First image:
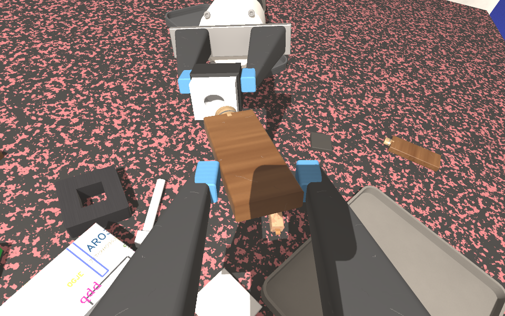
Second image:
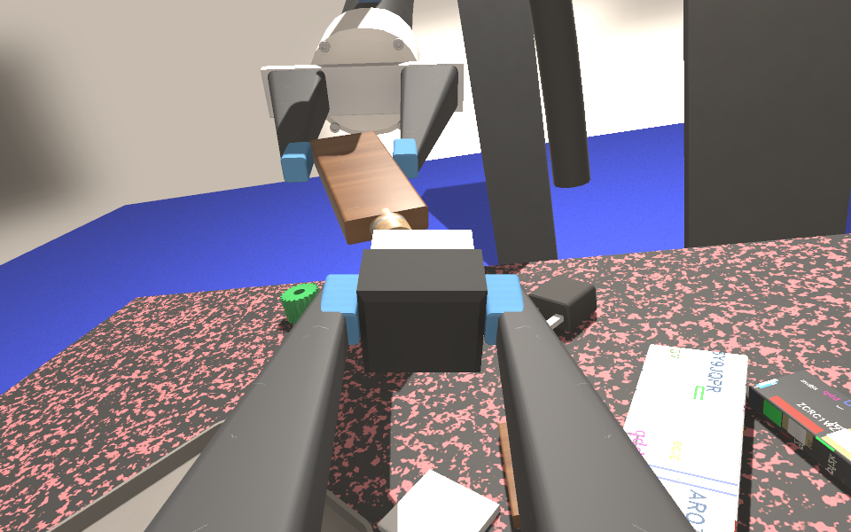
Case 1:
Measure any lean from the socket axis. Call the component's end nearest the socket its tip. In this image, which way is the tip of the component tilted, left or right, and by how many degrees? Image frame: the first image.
Left, 18 degrees

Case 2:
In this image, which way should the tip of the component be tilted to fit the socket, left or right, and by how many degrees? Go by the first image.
Right, 18 degrees

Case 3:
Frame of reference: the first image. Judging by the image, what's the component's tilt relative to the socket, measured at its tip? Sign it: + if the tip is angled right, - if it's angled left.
-18°

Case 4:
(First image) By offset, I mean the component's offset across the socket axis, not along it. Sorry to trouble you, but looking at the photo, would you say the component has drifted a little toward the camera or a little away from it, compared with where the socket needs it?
toward

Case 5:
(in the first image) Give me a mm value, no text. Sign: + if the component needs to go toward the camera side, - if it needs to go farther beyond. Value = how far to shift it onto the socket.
-2.5

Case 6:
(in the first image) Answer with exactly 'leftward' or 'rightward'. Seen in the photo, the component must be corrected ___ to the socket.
leftward
